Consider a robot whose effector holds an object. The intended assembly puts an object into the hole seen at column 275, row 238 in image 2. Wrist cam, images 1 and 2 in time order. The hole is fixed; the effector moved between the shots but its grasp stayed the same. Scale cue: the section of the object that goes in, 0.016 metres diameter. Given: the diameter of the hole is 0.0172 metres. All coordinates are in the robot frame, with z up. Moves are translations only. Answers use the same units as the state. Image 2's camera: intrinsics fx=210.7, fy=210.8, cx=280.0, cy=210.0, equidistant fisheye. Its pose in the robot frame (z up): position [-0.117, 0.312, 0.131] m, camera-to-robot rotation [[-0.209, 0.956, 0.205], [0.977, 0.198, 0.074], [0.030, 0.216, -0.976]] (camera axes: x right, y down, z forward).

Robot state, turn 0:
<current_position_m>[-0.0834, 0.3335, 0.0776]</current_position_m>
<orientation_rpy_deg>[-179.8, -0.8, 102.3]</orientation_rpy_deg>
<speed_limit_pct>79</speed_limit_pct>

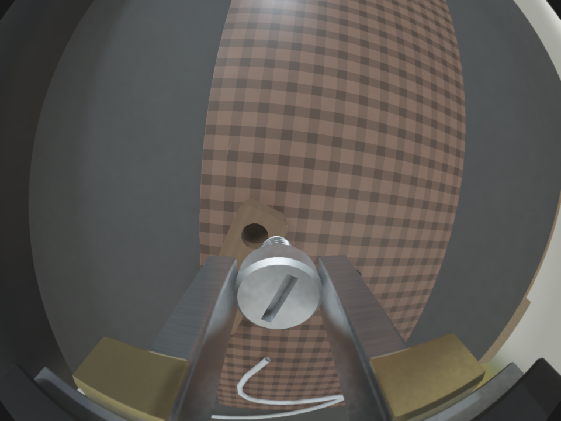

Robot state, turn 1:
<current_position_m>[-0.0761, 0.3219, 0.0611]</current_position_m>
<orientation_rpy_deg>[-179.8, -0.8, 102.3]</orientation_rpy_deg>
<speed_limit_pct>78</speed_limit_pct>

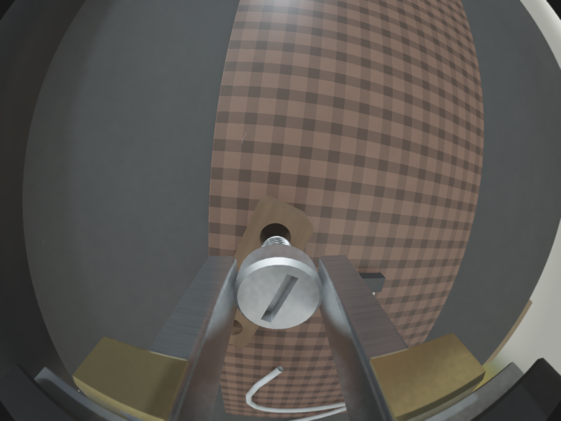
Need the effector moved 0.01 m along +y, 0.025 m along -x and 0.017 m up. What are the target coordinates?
[-0.1011, 0.3319, 0.0781]
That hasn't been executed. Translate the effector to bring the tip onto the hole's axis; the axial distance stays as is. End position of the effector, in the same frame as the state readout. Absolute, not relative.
[-0.0793, 0.3206, 0.0611]
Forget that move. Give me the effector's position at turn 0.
[-0.0834, 0.3335, 0.0776]
